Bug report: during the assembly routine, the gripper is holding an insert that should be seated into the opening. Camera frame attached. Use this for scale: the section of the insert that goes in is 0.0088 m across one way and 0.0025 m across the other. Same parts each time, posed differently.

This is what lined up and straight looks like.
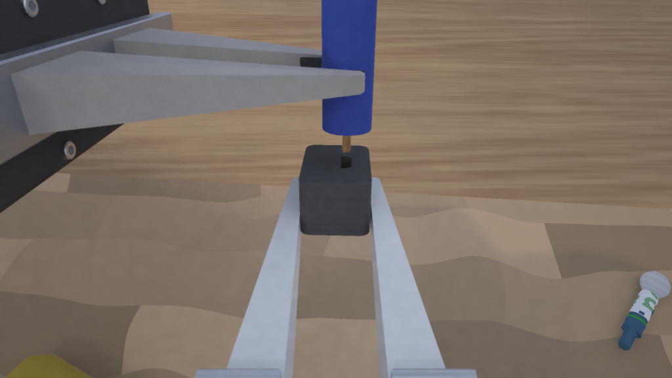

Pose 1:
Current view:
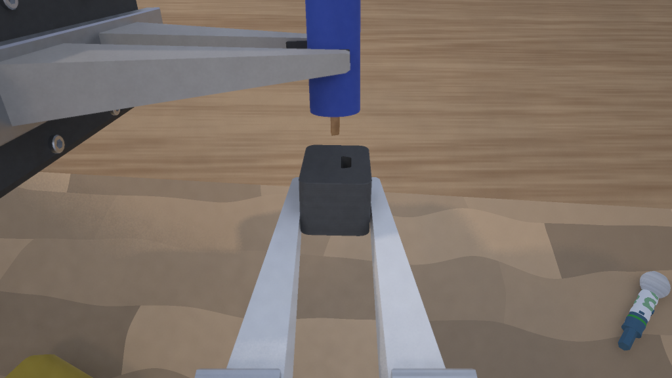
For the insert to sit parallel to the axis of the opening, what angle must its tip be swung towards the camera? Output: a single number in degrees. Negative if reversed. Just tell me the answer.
-1.3
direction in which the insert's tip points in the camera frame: [0.02, 0.90, 0.43]

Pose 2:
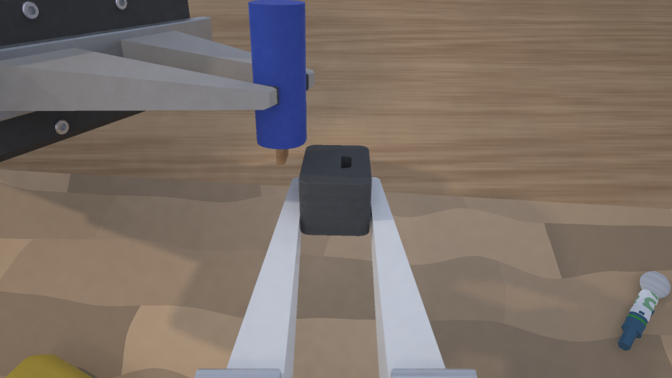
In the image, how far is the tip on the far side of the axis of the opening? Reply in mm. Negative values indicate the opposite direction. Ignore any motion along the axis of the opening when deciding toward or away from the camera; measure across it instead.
1
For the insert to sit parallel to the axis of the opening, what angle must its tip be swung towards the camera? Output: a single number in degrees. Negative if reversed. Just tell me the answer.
0.1
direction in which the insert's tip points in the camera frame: [-0.02, 0.89, 0.45]

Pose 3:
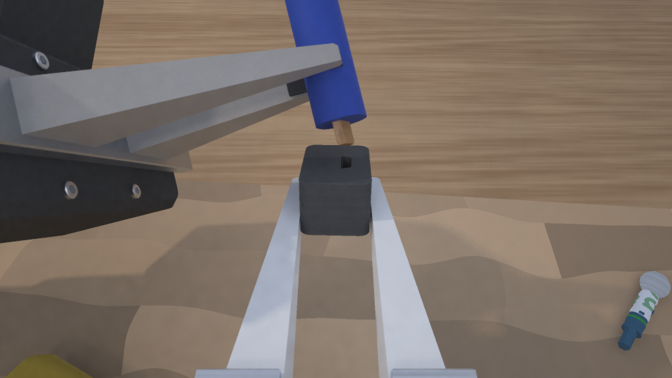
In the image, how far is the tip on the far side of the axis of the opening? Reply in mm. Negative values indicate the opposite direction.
-4
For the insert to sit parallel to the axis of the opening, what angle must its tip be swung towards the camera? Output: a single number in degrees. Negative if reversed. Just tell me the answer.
-28.4
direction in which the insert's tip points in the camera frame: [0.24, 0.97, -0.03]

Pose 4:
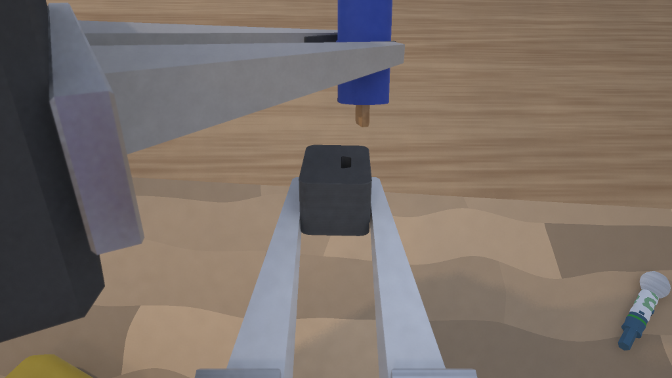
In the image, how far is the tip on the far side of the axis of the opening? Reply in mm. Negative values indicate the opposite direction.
0
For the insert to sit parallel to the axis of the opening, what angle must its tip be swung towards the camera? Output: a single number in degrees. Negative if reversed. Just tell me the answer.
-10.0
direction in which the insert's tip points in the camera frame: [0.00, 0.96, 0.29]

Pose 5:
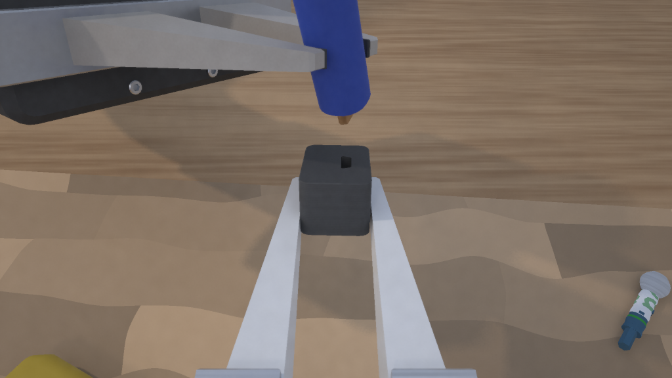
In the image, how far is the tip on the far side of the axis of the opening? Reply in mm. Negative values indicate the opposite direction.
5
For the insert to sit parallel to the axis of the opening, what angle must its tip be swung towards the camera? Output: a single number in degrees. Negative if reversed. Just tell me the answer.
20.8
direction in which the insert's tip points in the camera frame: [0.17, 0.67, 0.72]

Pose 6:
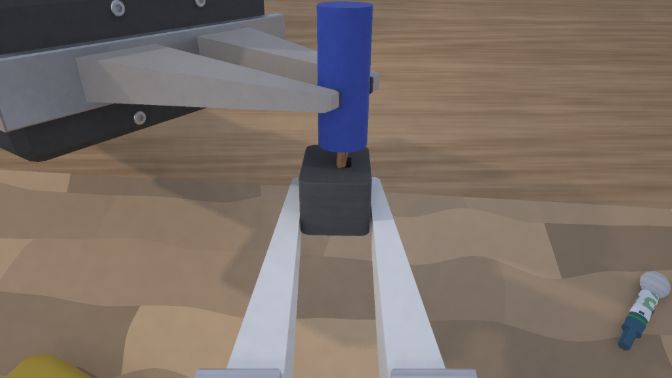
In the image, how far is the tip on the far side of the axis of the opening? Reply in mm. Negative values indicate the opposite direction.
-1
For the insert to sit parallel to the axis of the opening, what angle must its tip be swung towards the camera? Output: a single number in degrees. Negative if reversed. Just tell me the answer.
1.0
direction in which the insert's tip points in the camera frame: [-0.01, 0.89, 0.46]

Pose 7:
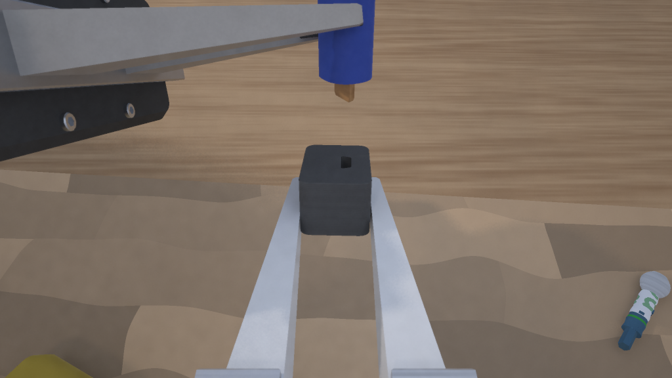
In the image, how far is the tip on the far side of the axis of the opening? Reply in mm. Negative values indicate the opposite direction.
6
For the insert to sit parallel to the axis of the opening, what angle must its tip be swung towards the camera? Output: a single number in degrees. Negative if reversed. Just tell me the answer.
4.2
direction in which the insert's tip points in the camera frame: [0.00, 0.86, 0.51]
